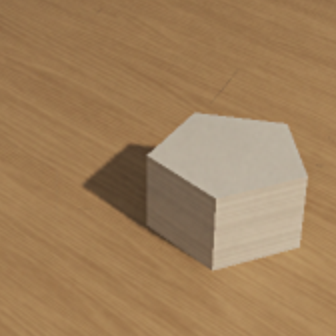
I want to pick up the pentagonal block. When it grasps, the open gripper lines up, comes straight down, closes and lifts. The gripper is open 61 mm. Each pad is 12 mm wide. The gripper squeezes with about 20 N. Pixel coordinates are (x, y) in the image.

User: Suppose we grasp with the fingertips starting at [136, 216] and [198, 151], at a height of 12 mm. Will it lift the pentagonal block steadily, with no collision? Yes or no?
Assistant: Yes
